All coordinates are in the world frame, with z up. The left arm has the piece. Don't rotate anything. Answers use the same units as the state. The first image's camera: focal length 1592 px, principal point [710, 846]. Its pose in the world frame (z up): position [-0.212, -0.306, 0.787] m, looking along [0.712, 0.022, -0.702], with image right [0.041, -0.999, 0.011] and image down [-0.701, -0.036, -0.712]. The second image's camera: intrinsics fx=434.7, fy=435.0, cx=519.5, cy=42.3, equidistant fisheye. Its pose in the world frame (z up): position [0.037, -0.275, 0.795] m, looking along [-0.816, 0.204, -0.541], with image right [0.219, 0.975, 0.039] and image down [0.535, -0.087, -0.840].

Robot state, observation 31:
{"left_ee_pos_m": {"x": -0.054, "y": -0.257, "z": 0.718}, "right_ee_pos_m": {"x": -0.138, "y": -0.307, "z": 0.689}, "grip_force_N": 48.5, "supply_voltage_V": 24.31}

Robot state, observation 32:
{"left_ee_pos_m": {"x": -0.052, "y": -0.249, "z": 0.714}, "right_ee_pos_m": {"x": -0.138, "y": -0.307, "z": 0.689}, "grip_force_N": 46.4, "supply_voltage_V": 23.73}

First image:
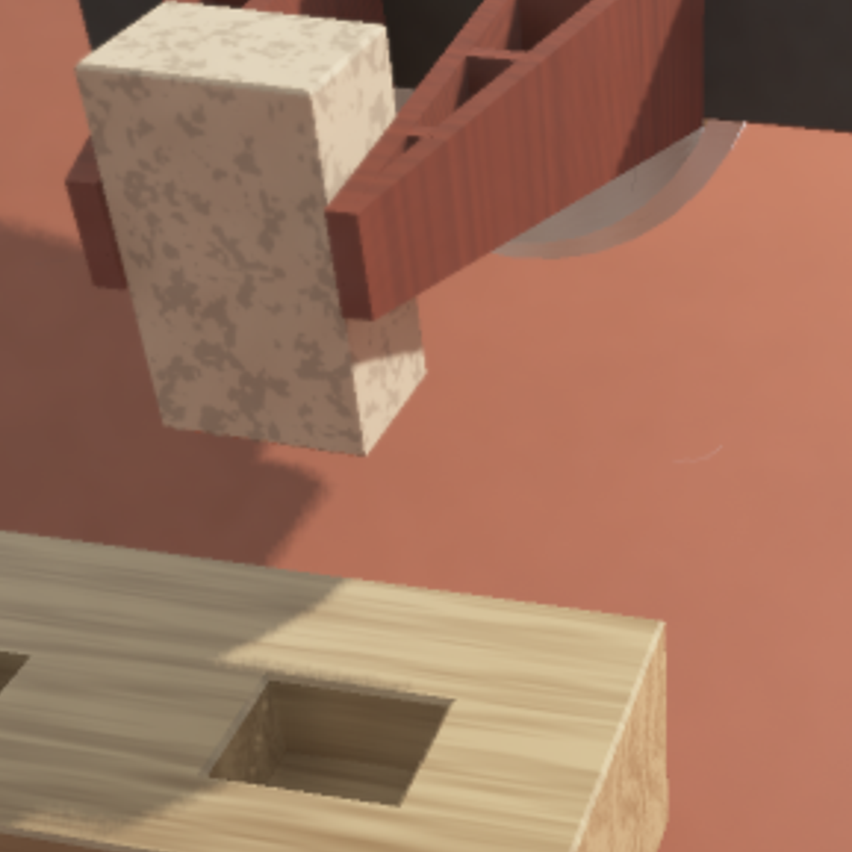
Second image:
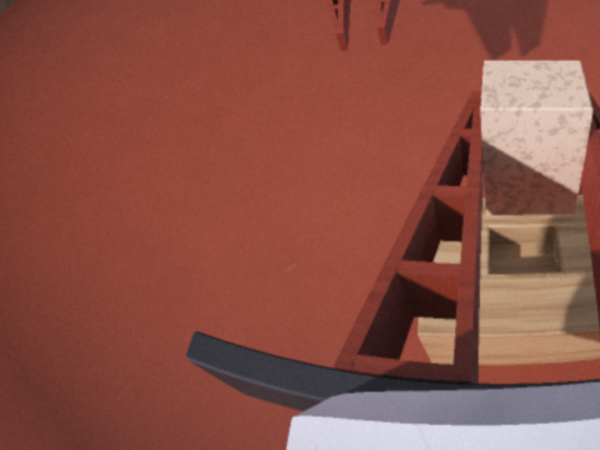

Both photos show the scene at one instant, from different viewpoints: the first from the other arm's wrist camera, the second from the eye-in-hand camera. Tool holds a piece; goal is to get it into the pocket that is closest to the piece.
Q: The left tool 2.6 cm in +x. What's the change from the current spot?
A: {"x": 0.026, "y": 0.000, "z": 0.000}
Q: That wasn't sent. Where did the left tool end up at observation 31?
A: {"x": -0.054, "y": -0.257, "z": 0.718}
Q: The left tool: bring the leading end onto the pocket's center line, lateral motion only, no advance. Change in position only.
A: {"x": -0.006, "y": 0.002, "z": 0.000}
